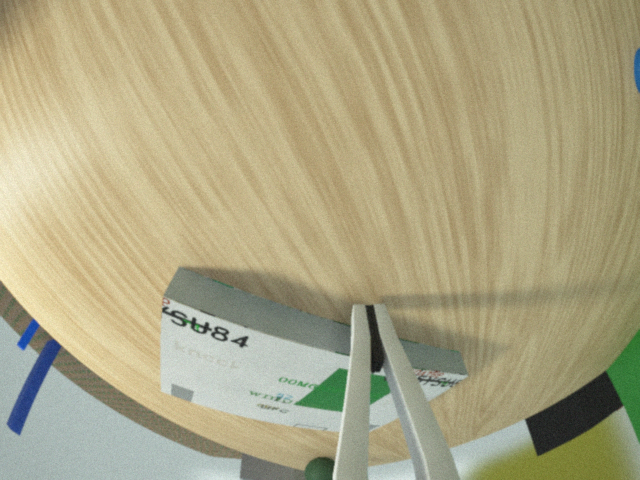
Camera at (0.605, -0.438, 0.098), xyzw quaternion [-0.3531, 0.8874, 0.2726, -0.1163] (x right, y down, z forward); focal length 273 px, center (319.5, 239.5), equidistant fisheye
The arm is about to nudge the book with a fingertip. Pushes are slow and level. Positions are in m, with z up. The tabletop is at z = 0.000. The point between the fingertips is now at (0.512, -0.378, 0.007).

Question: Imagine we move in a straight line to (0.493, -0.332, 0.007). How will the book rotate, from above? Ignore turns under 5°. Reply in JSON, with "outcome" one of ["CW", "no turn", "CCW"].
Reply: {"outcome": "no turn"}

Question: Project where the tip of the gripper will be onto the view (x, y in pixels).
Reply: (330, 357)
